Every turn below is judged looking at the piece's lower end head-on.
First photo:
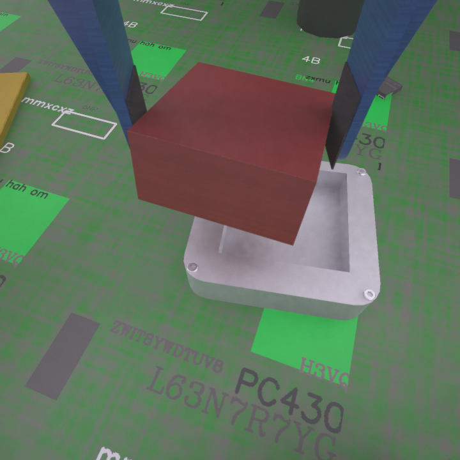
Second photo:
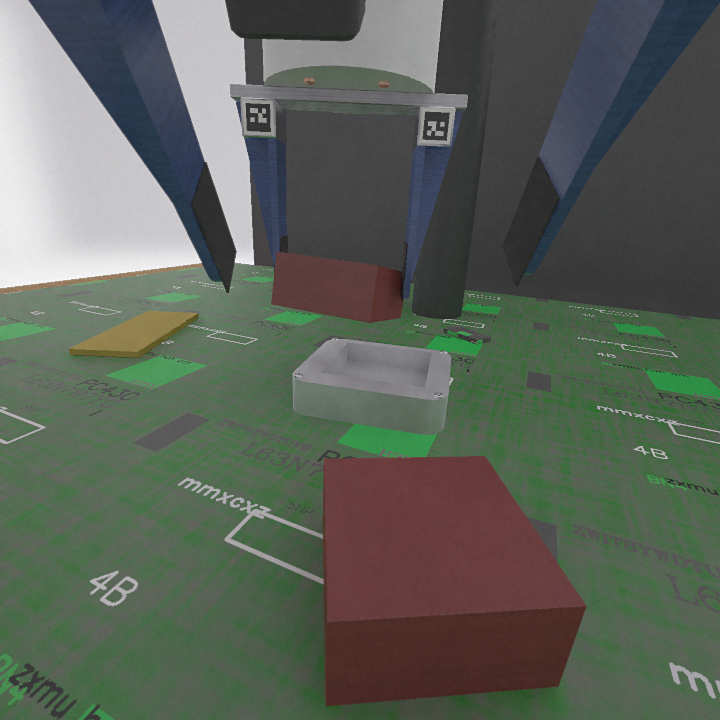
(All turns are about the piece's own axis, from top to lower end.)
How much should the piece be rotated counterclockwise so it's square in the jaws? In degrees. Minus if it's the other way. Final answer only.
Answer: -20
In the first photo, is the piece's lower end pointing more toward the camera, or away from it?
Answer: away
